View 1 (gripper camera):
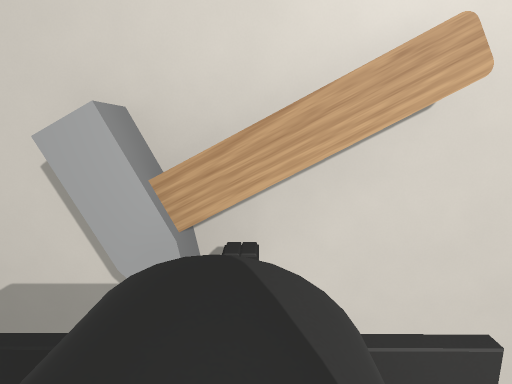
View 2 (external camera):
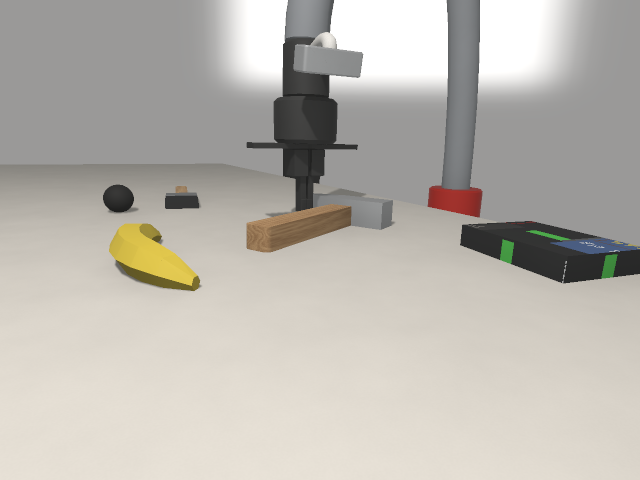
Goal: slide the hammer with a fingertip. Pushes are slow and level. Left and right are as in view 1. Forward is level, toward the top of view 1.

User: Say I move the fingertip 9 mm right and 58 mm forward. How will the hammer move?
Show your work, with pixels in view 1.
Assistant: The push goes from (242, 256) to (259, 137).
In view 1, it goes mostly up.
The center of mass is at (150, 203).
The push's line passes right of the center of mass.
Pushing up, right of the center of mass, turns it counterclockwise.
Answer: It slides, and turns counterclockwise by about 25° (seen from above).
